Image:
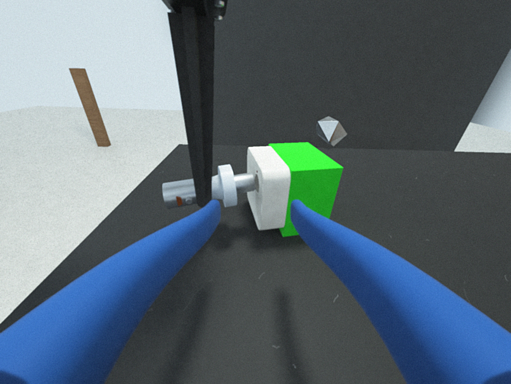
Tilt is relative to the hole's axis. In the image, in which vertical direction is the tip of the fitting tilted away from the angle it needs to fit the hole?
Up
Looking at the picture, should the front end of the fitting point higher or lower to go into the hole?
lower
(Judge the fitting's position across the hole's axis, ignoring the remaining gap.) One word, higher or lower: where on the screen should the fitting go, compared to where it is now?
lower
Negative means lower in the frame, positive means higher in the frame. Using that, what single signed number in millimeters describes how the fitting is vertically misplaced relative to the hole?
+1.9 mm
